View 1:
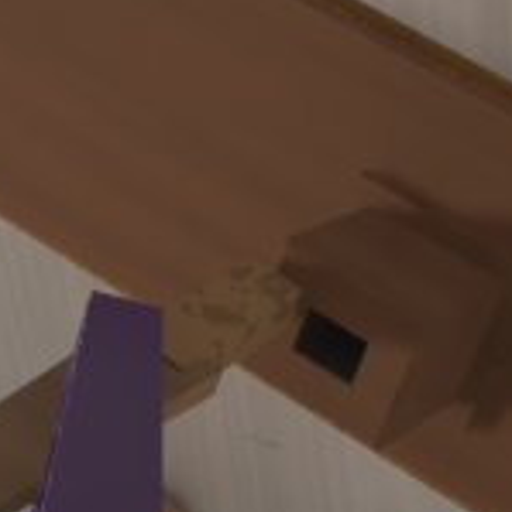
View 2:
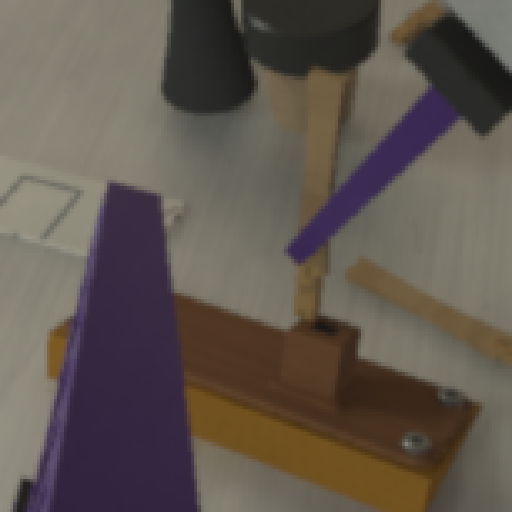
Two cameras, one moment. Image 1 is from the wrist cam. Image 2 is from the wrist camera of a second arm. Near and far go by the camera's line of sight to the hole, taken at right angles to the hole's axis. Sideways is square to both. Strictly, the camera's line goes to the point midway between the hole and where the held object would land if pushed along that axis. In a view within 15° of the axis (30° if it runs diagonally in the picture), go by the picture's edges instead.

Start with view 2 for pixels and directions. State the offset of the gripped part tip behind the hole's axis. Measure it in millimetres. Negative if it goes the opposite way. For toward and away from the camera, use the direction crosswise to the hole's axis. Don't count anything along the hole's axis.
4.0
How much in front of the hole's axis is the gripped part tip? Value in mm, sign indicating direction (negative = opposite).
-4.0
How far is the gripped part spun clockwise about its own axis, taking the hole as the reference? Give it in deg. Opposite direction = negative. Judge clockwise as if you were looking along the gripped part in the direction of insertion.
3.2
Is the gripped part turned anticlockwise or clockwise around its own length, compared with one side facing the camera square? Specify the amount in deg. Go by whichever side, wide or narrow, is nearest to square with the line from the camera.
Unclear from this view: somewhere between 71.0 degrees clockwise and 1.0 degrees anticlockwise. I'd look again from closer, or from another side.
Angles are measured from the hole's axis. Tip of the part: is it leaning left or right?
Right.
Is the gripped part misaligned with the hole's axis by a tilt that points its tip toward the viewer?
no
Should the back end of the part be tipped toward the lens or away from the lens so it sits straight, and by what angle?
Away from the lens, 7.9°
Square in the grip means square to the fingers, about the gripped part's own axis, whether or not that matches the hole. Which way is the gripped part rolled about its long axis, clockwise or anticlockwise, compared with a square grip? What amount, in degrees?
0.0 degrees
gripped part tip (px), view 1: [275, 288]
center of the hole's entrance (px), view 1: [330, 346]
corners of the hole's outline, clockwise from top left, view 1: [310, 309], [367, 343], [350, 383], [294, 349]
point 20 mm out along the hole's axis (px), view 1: [186, 420]
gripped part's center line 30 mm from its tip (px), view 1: [20, 449]
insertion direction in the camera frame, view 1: [0.46, -0.26, 0.85]
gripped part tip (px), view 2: [306, 315]
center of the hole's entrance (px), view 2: [325, 328]
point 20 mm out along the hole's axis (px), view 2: [337, 251]
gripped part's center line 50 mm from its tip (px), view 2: [324, 124]
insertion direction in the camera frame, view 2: [-0.12, 0.85, 0.52]
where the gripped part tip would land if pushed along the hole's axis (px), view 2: [306, 317]
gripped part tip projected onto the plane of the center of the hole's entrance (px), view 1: [278, 287]
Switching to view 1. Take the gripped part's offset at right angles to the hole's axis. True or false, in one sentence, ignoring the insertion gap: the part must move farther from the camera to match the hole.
False, it must not move farther from the camera.
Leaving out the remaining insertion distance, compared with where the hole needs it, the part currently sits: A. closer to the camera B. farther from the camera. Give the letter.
B
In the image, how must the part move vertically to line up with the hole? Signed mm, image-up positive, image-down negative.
-5.9 mm
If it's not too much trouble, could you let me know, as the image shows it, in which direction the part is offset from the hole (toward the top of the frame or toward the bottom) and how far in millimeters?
Toward the top of the frame, 5.9 mm
